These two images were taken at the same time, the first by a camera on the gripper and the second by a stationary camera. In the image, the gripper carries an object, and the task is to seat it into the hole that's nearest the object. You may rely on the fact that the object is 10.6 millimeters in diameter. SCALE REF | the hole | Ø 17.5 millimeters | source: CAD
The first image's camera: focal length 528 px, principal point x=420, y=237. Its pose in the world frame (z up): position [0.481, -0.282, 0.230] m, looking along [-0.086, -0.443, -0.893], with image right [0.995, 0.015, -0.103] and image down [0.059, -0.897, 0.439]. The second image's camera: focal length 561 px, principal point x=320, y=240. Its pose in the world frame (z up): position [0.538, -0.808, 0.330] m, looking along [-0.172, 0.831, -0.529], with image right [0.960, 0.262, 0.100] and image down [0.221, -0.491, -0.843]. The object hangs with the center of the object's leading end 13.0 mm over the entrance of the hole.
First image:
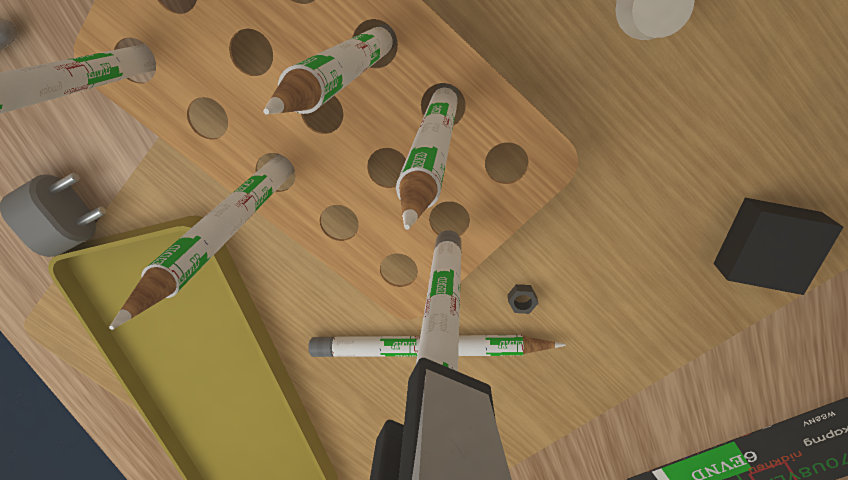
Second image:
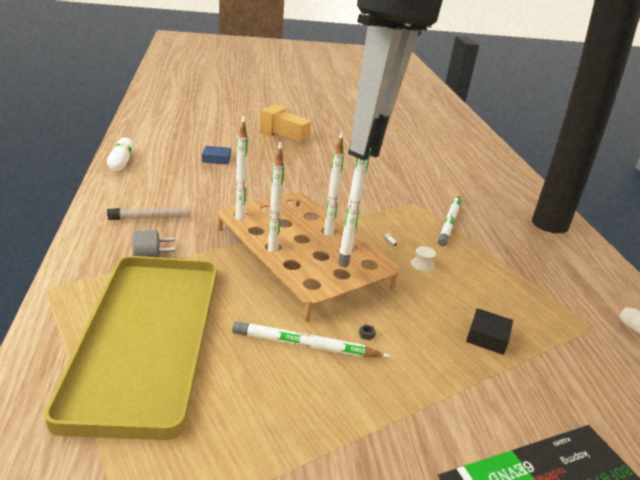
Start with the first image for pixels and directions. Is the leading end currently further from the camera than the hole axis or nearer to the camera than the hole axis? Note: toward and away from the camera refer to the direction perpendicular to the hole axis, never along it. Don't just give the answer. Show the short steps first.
The first image: leading end at x=448, y=241, hole at x=449, y=220
The second image: leading end at x=343, y=265, hole at x=341, y=274
Let g be the gap along the axis, d the offset away from the first image's camera, and s the offset to the right in the first image
s ≈ 0.8 mm
In the first image it looks 8.8 mm out along the axis: 0.41 g + 0.91 d = 8.8
In the second image it looks 8.5 mm out along the axis: 0.82 g - 0.56 d - 0.13 s = 8.5
Solving: g = 13.1 mm, d = 3.8 mm
=> further
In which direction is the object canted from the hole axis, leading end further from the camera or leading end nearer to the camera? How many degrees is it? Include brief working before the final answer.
If it were straight, the object would be seen about 27° from end-on
It's seen about 21° from end-on
Its tail end leans 27 - 21 = 6° nearer to the camera, so its leading end points further from the camera
=> 6 degrees further
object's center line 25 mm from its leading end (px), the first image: x=446, y=265
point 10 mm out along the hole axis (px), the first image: x=448, y=230
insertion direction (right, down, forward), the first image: [0.10, -0.44, 0.89]
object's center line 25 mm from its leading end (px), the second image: x=347, y=241
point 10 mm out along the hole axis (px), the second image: x=343, y=265
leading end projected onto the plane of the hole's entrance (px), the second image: x=341, y=276
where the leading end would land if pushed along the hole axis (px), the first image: x=450, y=228
